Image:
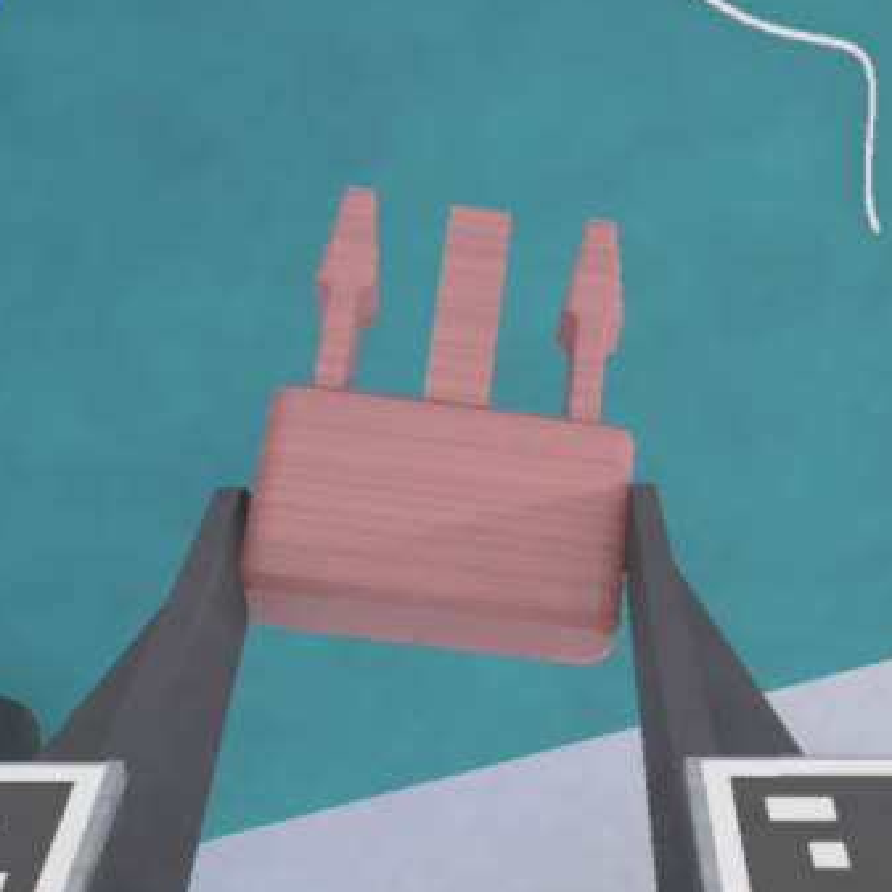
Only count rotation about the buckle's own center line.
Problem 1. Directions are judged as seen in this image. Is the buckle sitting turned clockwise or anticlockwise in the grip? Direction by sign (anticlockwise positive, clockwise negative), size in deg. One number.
-5
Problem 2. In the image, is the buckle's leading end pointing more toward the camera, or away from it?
away
